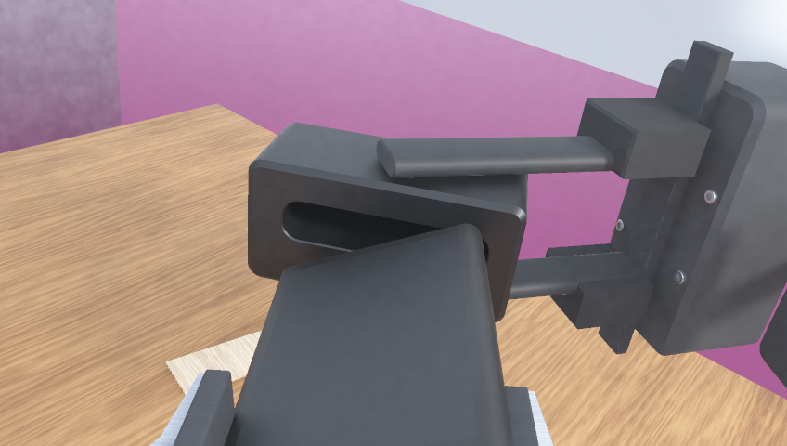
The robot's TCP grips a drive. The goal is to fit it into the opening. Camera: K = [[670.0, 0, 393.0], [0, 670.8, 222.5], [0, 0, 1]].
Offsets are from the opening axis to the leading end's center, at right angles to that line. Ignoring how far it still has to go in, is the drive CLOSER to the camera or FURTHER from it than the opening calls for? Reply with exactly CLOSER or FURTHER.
FURTHER

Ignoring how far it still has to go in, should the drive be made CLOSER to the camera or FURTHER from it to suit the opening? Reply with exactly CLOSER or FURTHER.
CLOSER

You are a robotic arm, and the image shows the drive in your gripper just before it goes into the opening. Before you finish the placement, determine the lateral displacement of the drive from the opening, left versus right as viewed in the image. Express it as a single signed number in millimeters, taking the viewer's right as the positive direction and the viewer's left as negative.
+2 mm

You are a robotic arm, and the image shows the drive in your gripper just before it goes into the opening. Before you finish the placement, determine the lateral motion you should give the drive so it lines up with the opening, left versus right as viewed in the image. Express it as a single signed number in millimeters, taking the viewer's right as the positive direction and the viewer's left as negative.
-2 mm

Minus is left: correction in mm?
-2 mm

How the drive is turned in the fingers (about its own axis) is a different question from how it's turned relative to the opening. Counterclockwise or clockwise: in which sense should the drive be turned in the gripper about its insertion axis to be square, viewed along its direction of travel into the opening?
Clockwise

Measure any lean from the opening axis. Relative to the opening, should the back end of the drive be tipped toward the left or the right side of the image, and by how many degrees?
Toward the left side, 8 degrees

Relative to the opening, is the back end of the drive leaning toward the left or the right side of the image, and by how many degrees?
Toward the right side, 8 degrees

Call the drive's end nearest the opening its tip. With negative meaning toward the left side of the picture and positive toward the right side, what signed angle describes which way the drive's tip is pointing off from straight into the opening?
-8°

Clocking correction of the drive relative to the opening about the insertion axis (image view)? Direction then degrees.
CW 23 deg

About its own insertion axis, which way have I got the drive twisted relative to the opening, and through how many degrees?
Counterclockwise, through 23 degrees.

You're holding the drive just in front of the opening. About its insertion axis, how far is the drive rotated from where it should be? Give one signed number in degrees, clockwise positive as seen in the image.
-23°
